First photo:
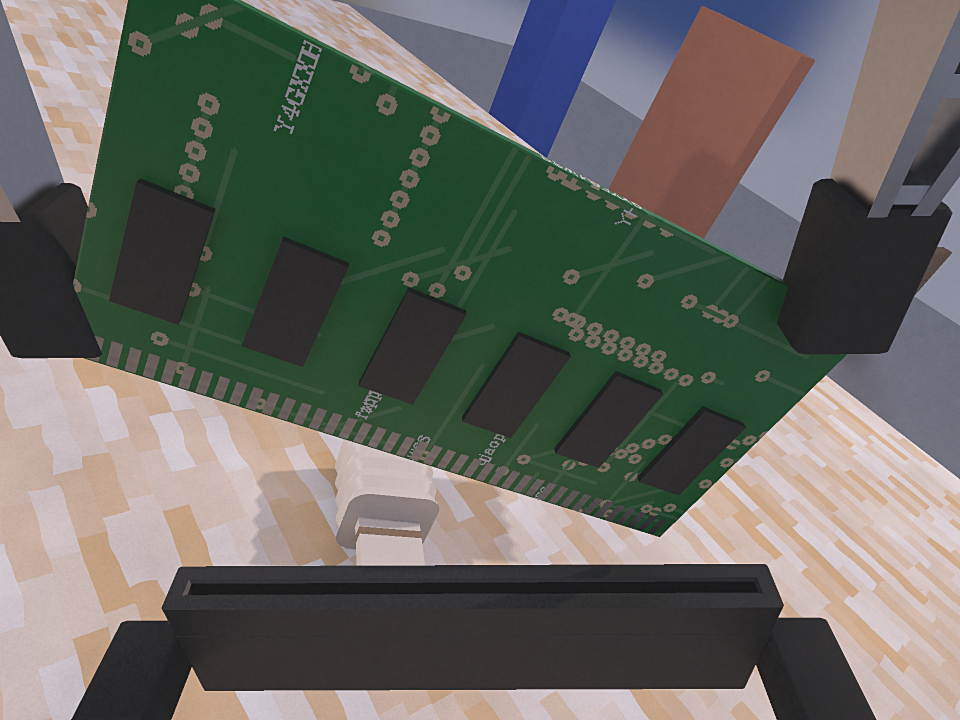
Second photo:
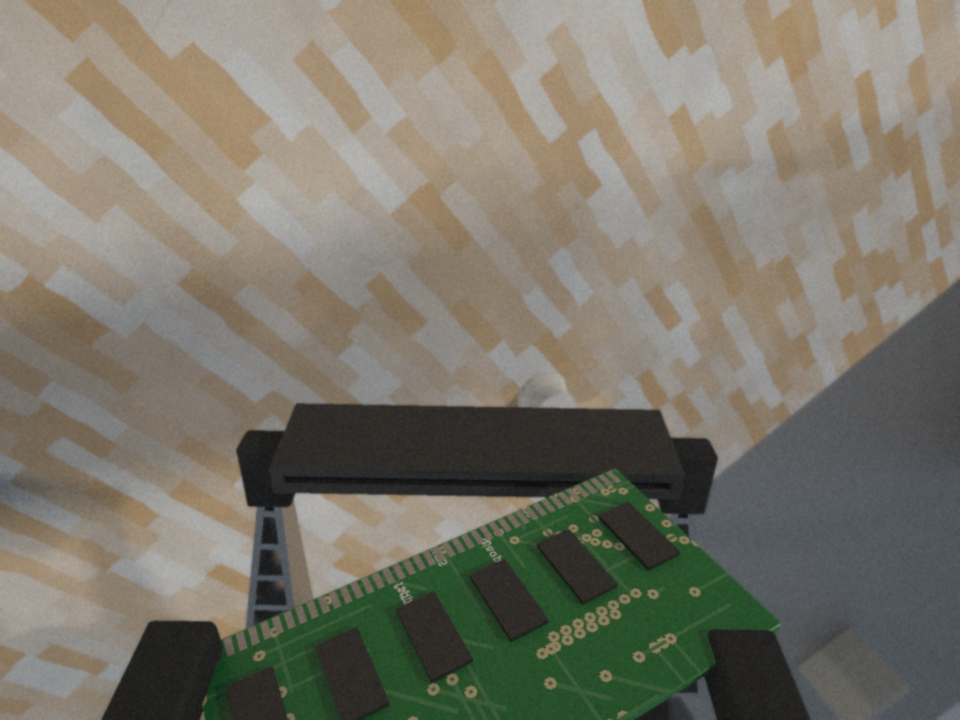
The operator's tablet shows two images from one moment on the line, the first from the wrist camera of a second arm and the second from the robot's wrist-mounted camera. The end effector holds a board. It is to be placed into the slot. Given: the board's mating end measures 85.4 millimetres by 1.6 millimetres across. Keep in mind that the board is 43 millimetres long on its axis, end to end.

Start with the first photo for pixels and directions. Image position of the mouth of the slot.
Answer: [472, 586]

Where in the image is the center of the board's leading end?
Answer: [407, 455]

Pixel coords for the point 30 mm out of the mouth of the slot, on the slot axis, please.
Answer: [469, 442]

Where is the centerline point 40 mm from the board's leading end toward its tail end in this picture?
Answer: [564, 206]

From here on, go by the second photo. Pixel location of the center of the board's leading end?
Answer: [431, 550]

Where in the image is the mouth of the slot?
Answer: [477, 484]

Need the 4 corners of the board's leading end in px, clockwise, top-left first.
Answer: [205, 645], [606, 470], [606, 476], [208, 651]

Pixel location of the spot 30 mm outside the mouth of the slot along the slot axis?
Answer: [475, 598]

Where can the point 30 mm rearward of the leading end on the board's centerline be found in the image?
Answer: [511, 682]

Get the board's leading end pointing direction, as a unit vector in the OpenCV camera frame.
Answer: [-0.47, -0.46, 0.76]

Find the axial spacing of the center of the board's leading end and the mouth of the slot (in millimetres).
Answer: 23 mm

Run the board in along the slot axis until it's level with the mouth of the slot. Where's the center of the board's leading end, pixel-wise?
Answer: [438, 467]

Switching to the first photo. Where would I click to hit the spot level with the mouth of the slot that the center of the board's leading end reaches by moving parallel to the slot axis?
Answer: [418, 560]

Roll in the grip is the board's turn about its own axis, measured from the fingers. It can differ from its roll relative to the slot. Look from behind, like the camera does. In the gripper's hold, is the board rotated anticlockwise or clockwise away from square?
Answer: It's rotated anticlockwise by 4.5 degrees.

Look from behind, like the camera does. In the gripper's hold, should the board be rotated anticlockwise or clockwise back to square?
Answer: It should be rotated clockwise by 4.5 degrees.

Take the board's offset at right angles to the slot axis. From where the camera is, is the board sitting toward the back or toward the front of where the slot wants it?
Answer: back

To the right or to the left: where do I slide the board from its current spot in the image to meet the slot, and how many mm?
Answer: To the right, 8 mm

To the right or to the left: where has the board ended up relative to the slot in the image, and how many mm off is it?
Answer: To the left, 8 mm

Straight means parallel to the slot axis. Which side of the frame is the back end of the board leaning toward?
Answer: Right

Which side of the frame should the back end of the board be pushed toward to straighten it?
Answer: Left

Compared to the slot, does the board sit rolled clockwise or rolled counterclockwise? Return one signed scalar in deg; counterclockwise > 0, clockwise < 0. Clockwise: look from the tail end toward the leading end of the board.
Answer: 4.0

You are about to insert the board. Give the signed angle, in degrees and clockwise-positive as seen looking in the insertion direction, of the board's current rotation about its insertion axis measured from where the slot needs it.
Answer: -4.0°

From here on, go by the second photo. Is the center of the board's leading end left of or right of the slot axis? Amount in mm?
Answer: left, 9 mm
